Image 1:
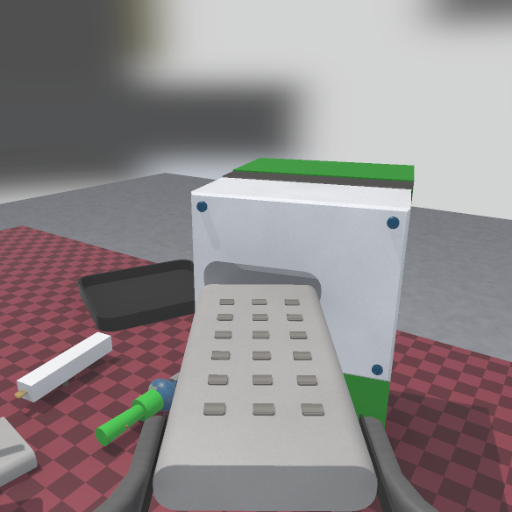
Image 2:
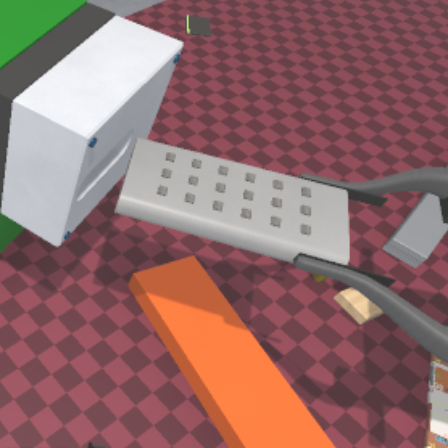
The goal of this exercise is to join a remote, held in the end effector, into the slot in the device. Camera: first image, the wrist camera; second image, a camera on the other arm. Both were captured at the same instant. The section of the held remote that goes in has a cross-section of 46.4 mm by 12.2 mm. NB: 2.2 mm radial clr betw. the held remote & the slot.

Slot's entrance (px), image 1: (260, 285)
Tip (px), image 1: (258, 298)
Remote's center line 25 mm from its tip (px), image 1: (259, 328)
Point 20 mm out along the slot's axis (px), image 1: (244, 304)
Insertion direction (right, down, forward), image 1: [0.31, -0.31, 0.90]
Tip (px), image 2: (126, 173)
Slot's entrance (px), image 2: (105, 164)
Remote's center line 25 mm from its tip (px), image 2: (179, 187)
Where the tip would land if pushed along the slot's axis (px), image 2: (107, 163)
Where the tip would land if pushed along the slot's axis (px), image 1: (265, 288)
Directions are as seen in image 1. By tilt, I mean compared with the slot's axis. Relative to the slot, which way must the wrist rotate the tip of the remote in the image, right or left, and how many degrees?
Right, 18 degrees
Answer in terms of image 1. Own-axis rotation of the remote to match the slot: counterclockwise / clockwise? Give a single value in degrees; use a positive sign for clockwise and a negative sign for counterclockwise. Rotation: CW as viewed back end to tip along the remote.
0
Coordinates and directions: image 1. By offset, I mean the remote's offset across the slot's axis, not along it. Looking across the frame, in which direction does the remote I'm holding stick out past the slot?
To the right.
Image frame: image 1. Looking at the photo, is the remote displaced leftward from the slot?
No
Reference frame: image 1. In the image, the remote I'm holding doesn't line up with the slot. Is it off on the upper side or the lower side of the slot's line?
lower
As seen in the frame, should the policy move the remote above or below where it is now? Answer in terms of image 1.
Above
